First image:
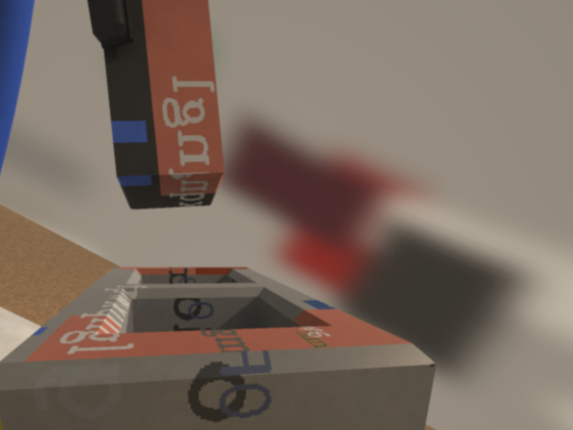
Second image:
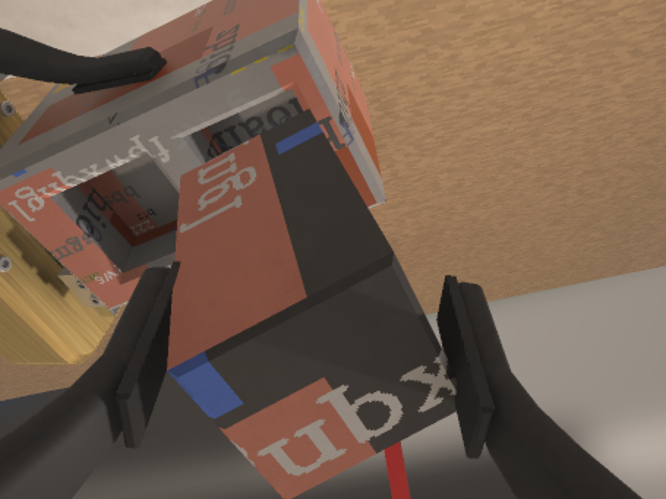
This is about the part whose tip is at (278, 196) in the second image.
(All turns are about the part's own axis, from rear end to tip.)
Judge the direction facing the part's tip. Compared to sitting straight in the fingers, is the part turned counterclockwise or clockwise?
clockwise
